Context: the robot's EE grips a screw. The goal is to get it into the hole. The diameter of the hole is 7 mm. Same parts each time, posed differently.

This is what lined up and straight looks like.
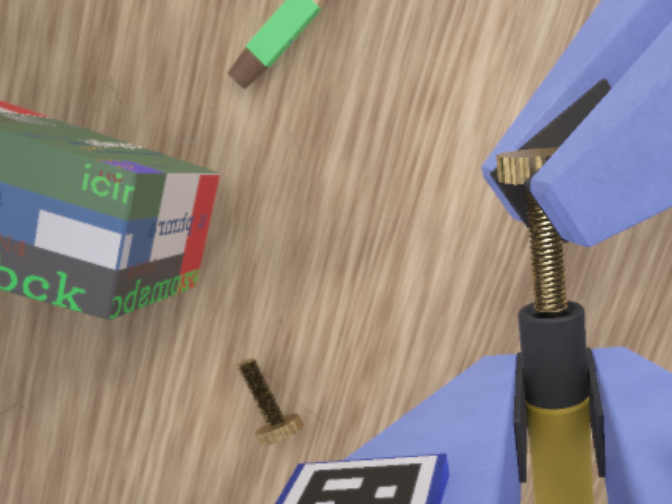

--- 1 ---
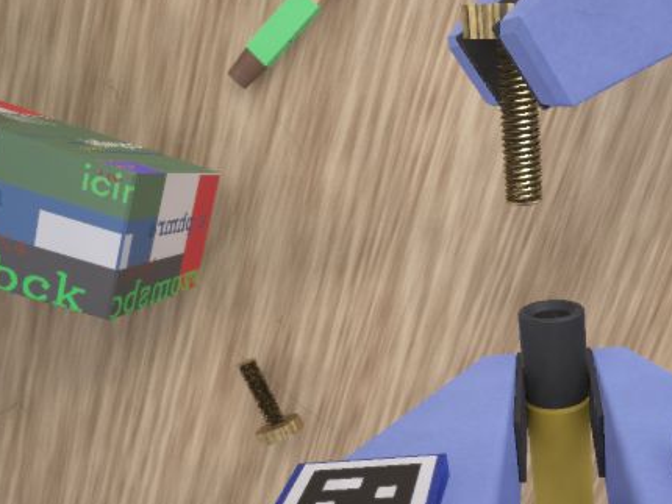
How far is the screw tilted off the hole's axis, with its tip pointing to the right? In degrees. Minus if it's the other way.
-2

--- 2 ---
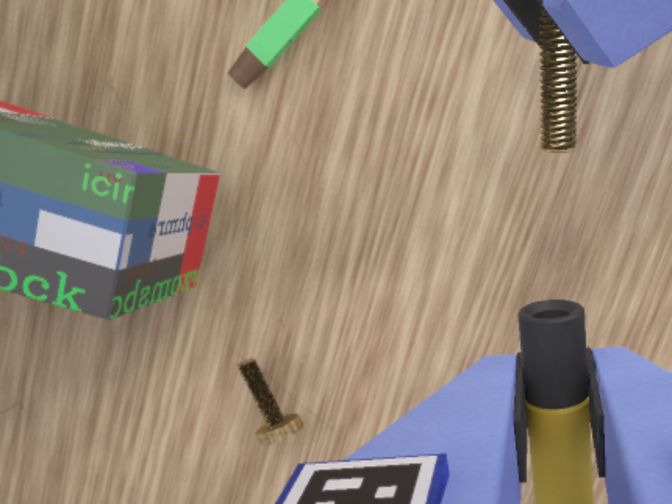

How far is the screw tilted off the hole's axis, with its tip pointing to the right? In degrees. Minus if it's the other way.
-3

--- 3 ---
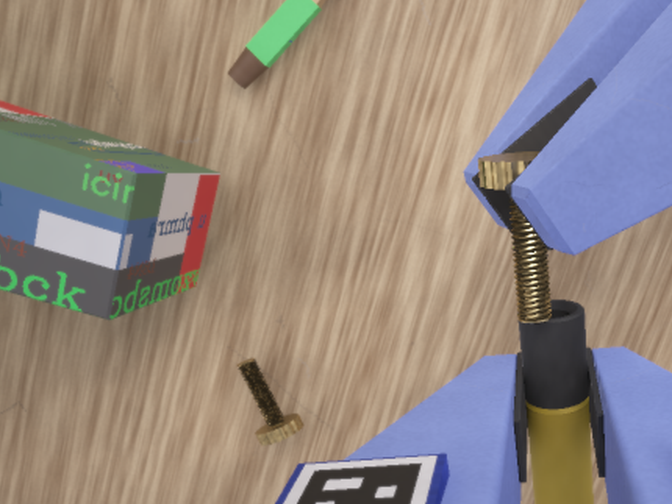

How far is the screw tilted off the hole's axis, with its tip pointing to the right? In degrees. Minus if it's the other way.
-1

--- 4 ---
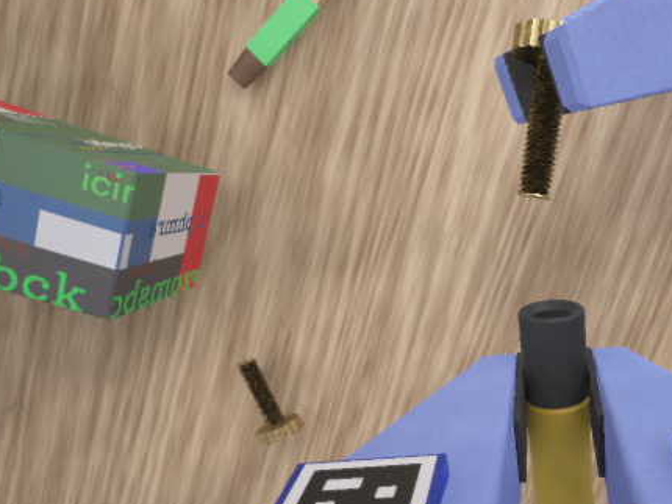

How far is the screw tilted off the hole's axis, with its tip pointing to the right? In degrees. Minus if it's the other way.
-13

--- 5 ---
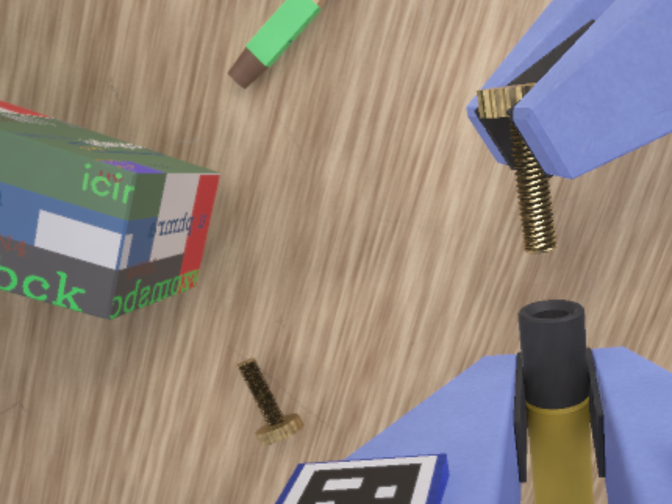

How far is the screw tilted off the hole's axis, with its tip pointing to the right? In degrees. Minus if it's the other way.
3

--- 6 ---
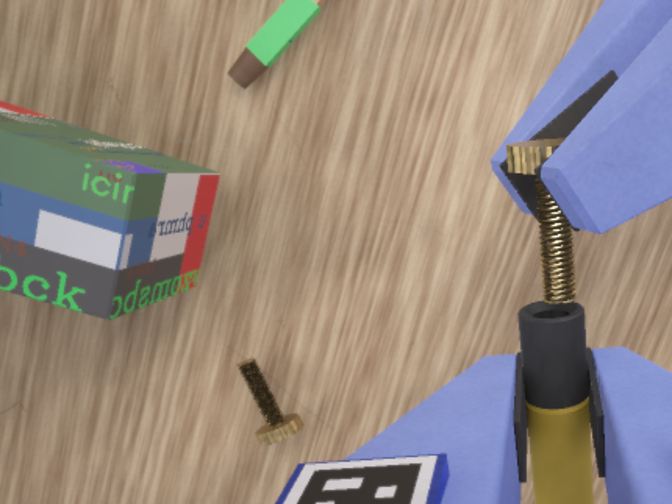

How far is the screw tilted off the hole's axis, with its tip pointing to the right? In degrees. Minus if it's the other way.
0

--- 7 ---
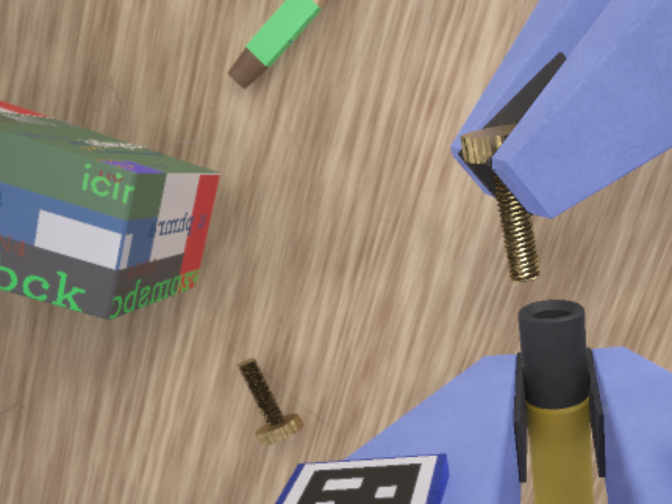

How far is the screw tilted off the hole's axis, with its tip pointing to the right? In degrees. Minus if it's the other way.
4
